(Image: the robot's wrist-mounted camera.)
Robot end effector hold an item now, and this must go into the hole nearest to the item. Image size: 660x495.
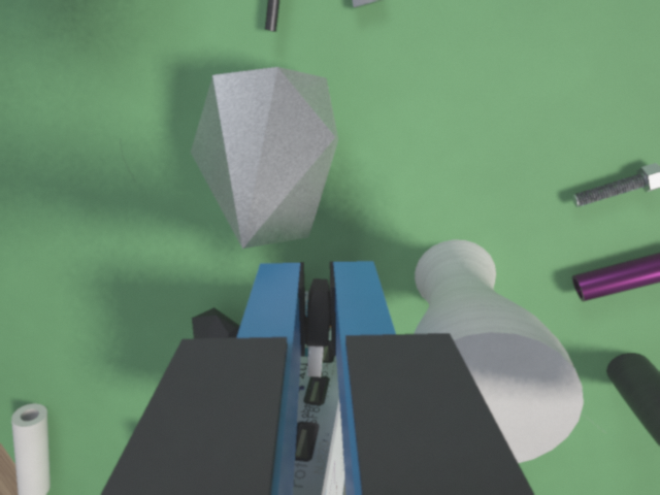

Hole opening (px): (317, 389)
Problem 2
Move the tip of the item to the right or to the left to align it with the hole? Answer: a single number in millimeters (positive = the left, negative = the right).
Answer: -1
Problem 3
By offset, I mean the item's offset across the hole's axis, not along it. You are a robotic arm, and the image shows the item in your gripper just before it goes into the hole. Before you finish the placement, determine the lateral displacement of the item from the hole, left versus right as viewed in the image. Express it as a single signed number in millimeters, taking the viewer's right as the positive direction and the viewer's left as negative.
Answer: -1 mm
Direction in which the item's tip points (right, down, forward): [-0.08, 0.96, 0.28]
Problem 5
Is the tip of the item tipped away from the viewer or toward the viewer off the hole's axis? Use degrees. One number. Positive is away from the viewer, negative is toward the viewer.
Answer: -6
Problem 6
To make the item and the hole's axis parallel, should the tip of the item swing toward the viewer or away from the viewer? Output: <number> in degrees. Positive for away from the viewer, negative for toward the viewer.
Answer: 6
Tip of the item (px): (314, 367)
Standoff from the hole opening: 8 mm
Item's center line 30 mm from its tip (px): (320, 285)
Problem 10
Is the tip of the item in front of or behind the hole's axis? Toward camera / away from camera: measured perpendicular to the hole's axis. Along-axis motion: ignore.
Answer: Behind
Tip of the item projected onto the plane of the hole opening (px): (314, 386)
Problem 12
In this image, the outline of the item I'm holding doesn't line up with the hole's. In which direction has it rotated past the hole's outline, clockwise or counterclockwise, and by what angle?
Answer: Counterclockwise, 10°.
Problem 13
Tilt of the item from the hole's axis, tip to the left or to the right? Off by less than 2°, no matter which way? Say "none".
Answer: Left
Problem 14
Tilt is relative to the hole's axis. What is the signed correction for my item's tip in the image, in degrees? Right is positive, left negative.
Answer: 6°
